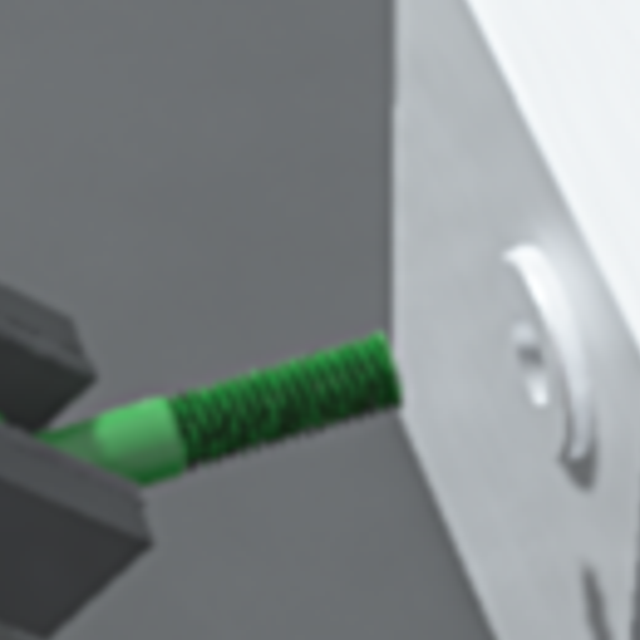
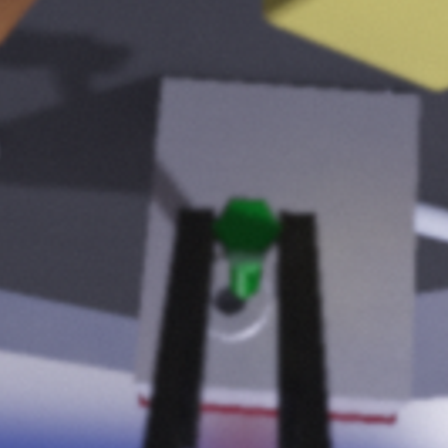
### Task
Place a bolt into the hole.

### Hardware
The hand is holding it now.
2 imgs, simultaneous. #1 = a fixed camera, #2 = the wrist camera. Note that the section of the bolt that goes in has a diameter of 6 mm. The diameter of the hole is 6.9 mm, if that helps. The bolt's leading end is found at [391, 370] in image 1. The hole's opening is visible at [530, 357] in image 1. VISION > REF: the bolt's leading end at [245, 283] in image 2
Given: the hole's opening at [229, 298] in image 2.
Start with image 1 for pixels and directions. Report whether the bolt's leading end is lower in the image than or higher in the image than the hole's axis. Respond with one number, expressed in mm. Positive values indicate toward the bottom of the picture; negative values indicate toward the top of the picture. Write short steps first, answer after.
Tip at [391, 370], hole at [530, 357]
Gap along the axis ≈ 9.5 mm
Pushed straight in, it lands at [516, 338]
Its miss has a component of 22.1 px toward the top of the picture
Scale that way ≈ 13.86 px/mm
Offset = 22.1 / 13.86 = 1.6 mm
=> -1.6
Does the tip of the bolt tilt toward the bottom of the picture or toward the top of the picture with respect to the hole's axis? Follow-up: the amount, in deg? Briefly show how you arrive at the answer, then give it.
Tip at [391, 370]
20 mm back along its center line: [124, 451]
If it were straight, that would be at [122, 439]
The difference has a component of 11.6 px toward the bottom of the picture
At about 14.21 px/mm, that's 11.6 / 14.21 = 0.8 mm
Its back end leans asin(0.8 / 20) = 2° that way, so its tip points toward the top of the picture
=> 2 degrees up
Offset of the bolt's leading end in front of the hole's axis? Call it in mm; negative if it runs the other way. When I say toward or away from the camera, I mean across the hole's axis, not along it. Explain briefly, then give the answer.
Tip at [391, 370], hole at [530, 357]
Gap along the axis ≈ 9.5 mm
Pushed straight in, it lands at [516, 338]
Its miss has a component of 8.9 px away from the viewer
Scale that way ≈ 3.34 px/mm
Offset = 8.9 / 3.34 = 2.7 mm
=> -2.7
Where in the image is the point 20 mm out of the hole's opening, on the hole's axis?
[263, 426]
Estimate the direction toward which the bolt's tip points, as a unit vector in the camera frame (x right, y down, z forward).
[0.93, -0.26, 0.25]
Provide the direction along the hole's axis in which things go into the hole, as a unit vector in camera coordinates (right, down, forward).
[0.94, -0.22, 0.28]
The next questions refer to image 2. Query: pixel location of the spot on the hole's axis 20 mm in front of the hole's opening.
[229, 275]
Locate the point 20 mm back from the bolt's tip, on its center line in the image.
[246, 250]
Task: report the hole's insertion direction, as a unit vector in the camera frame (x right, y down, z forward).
[-0.01, 0.26, 0.96]
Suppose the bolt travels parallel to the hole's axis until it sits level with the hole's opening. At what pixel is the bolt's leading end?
[245, 294]
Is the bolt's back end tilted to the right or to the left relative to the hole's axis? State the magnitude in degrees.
0 degrees
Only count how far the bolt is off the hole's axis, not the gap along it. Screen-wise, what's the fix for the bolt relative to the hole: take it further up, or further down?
Take it further down on the screen.
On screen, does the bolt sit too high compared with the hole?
Yes
